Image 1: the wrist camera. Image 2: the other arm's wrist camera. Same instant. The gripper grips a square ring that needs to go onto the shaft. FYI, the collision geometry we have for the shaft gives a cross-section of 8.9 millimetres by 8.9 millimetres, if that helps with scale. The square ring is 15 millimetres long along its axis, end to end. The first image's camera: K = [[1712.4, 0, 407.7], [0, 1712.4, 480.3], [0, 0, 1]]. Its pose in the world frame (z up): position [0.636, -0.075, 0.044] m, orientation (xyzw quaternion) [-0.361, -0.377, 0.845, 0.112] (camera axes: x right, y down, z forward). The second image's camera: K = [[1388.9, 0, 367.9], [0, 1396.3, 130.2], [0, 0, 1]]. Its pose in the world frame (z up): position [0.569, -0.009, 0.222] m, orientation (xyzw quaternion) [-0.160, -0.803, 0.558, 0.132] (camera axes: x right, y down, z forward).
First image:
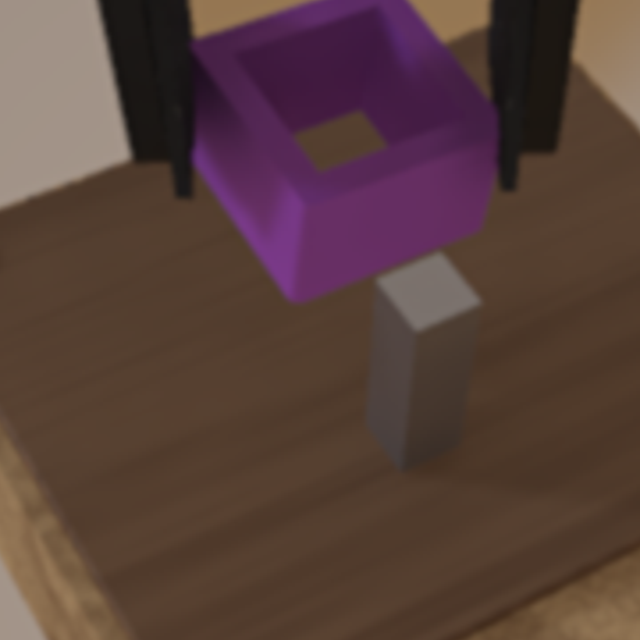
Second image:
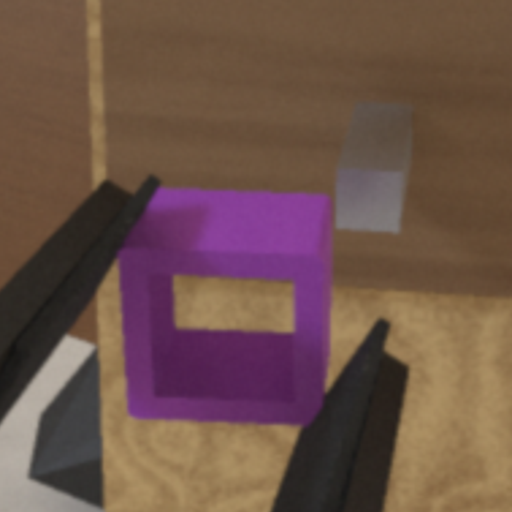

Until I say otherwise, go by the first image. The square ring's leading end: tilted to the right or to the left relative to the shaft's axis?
Left
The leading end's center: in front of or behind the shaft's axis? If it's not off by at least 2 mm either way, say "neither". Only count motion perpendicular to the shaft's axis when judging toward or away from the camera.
In front
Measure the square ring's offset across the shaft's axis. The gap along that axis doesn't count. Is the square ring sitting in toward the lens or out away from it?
in
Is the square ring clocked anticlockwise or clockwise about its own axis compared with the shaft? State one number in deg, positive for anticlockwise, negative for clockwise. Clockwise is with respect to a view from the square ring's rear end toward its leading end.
1
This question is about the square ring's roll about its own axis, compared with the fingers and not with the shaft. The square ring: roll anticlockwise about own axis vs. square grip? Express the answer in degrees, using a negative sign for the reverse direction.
30
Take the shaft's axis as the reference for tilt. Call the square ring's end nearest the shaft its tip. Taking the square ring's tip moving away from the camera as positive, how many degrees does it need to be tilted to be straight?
-2°
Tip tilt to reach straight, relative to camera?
2° toward the camera.
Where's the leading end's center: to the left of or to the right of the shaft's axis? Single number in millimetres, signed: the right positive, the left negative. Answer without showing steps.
-11.0
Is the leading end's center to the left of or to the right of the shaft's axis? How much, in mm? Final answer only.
Left, 11.0 mm
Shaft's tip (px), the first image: (428, 291)
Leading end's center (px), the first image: (333, 188)
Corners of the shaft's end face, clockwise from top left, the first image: (375, 279), (440, 251), (481, 302), (416, 331)
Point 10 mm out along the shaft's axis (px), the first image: (435, 231)
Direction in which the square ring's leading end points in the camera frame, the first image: [-0.14, 0.52, 0.84]
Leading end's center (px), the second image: (239, 273)
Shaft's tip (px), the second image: (368, 200)
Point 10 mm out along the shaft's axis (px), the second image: (361, 230)
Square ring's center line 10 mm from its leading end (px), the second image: (227, 317)
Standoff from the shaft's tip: 23.9 mm
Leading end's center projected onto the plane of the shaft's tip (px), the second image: (269, 197)
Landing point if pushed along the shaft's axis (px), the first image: (328, 338)
